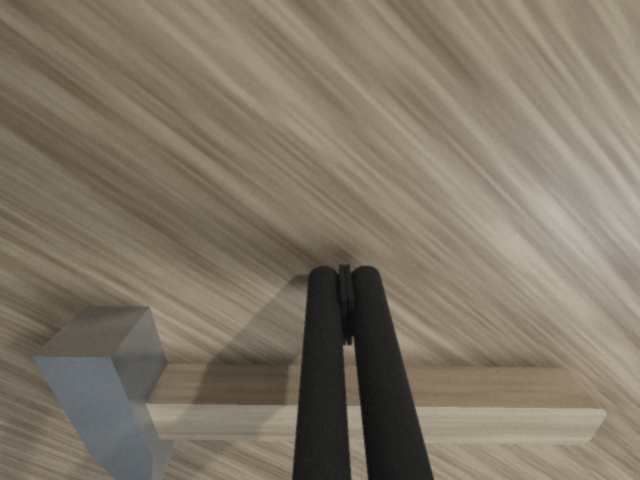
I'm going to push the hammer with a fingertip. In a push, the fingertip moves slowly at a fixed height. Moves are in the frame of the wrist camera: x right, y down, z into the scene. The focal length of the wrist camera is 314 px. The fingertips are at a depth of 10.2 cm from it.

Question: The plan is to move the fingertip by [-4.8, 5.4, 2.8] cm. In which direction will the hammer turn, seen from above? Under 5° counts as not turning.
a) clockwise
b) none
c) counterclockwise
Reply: a

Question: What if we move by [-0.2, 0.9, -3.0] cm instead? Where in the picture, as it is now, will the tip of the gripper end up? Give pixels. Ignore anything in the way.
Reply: [343, 345]

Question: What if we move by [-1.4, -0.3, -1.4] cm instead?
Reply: [299, 282]

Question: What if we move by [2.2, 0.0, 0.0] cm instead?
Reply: [411, 286]
